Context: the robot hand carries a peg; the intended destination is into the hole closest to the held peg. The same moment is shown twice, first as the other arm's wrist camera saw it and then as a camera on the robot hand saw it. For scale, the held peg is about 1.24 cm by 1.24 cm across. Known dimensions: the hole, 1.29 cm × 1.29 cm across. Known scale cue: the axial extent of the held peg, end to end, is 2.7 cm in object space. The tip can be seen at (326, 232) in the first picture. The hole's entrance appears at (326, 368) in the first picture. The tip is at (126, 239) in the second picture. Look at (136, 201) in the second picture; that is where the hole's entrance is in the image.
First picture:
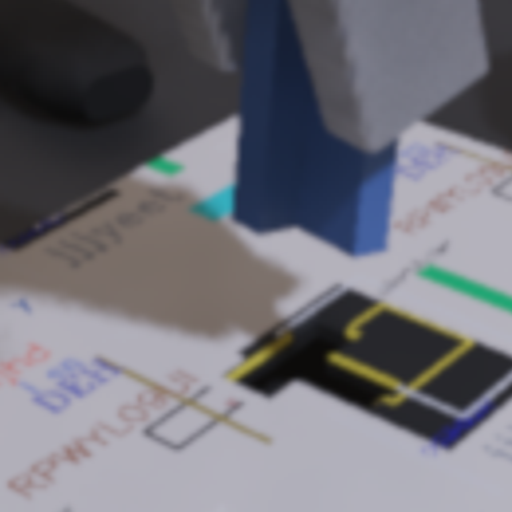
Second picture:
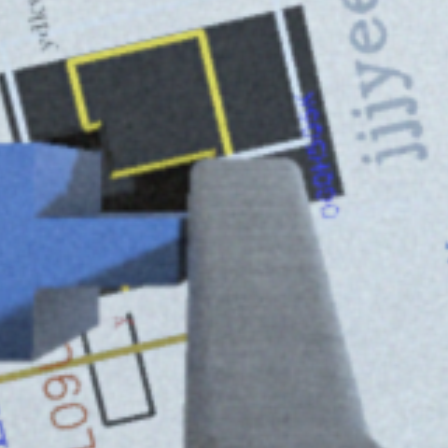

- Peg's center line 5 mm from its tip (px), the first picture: (331, 180)
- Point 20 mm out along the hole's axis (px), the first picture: (324, 184)
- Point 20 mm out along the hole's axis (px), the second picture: (123, 256)
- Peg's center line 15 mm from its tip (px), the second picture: (96, 245)
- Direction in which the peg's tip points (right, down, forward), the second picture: [0.06, 0.04, 1.00]
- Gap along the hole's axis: 15.0 mm
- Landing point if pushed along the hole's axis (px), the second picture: (135, 199)
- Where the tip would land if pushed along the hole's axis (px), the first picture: (327, 367)

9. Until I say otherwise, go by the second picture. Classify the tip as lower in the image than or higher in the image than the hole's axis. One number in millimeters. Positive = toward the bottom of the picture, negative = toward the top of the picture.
-0.1

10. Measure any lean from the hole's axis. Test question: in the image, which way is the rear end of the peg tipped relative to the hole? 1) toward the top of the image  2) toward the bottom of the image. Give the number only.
1

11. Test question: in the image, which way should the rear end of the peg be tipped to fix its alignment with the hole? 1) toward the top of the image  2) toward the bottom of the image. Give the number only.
2

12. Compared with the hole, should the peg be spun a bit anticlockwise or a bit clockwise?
anticlockwise

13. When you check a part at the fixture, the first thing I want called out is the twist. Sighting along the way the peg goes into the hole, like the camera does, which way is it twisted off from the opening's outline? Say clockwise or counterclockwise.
clockwise

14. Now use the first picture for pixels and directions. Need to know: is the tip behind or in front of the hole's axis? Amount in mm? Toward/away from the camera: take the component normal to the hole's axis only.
0.1 mm behind
